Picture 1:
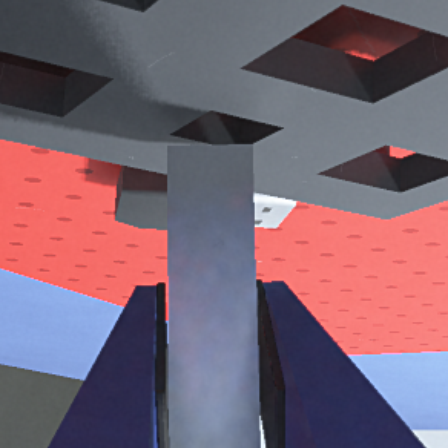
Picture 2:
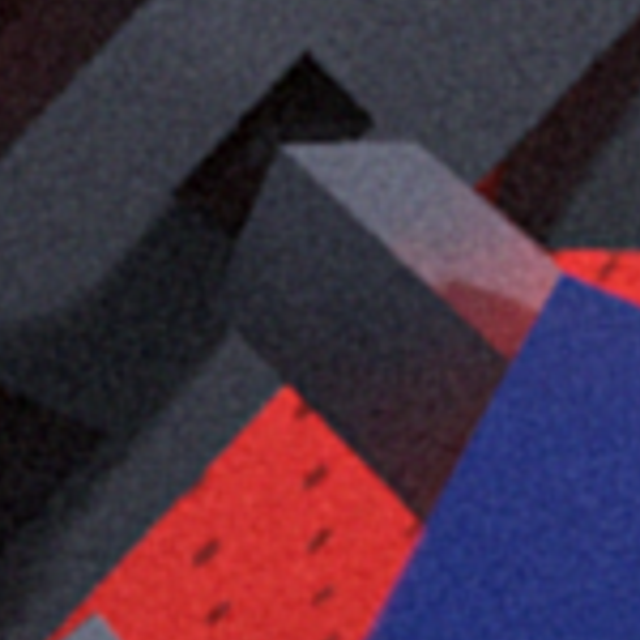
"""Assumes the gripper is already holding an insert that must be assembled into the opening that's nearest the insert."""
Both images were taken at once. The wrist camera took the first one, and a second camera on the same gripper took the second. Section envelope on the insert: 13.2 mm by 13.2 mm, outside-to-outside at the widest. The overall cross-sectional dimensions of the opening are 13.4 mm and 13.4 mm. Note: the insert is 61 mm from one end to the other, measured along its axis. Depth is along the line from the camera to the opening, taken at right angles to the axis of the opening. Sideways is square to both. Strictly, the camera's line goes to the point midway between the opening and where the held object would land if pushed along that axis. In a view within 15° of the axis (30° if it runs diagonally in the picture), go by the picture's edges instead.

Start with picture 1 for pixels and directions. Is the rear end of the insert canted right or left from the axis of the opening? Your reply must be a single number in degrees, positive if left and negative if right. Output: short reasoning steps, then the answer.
Leading end at [209, 161]
30 mm back along its center line: [211, 344]
If it were straight, that would be at [200, 346]
The difference has a component of 11.3 px right
At about 6.51 px/mm, that's 11.3 / 6.51 = 1.7 mm
Its rear end leans asin(1.7 / 30) = 3° that way, so its leading end points left
Answer: -3
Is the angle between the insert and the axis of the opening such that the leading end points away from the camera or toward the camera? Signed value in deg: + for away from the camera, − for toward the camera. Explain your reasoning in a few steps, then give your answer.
If it were straight, the insert would be seen about 72° from end-on
It's seen about 68° from end-on
Its rear end leans 72 - 68 = 4° toward the camera, so its leading end points away from the camera
Answer: 4
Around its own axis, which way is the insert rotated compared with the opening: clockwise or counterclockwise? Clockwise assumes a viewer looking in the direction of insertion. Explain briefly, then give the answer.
Across its leading end, its midline runs from [167, 161] to [250, 160]
Matched to the opening, that would run from [172, 153] to [244, 167]
So it's rolled about 30° counterclockwise
Answer: Counterclockwise
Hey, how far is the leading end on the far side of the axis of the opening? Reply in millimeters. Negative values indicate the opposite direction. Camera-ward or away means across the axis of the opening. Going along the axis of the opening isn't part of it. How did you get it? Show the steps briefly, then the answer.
Picture 1: leading end at [209, 161], opening at [225, 131]
Picture 2: leading end at [315, 223], opening at [277, 156]
Let g be the gap along the axis, d the offset away from picture 1's camera, and s the offset to the right in picture 1
s ≈ -2.5 mm
In picture 1 it looks 4.8 mm out along the axis: 0.94 g + 0.34 d = 4.8
In picture 2 it looks 1.4 mm across the axis (down is positive): -0.53 d - 0.84 s = 1.4
Solving: g = 4.6 mm, d = 1.3 mm
Answer: 1.3
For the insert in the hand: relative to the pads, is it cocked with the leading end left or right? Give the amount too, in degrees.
Right, 1°
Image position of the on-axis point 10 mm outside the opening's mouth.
[223, 191]
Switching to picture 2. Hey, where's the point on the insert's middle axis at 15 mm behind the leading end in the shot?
[452, 354]
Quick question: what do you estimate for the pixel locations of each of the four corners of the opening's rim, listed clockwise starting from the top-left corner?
[306, 48], [377, 121], [252, 254], [168, 194]
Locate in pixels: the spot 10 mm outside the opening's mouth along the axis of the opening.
[367, 244]
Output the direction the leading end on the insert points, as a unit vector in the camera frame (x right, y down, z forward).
[-0.69, -0.55, 0.47]
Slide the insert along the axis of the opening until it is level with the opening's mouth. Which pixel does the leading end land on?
[275, 182]
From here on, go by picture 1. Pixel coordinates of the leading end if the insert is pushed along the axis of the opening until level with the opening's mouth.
[210, 133]
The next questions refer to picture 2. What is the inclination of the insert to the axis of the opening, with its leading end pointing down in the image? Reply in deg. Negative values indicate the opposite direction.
1
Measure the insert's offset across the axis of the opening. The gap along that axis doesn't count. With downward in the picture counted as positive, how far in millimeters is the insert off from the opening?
+1.4 mm
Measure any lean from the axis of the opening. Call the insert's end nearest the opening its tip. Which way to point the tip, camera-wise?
Toward the camera.
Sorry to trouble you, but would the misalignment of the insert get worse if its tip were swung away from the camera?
Yes
